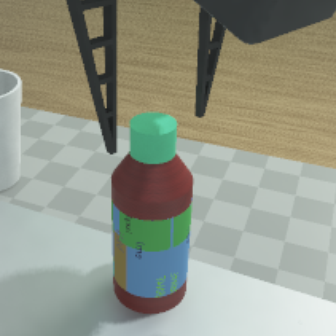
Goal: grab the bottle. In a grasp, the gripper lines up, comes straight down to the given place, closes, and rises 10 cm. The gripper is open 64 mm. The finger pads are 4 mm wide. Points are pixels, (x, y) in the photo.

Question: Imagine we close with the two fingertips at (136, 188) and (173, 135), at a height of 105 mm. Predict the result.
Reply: It's held firmly, and lifts cleanly.
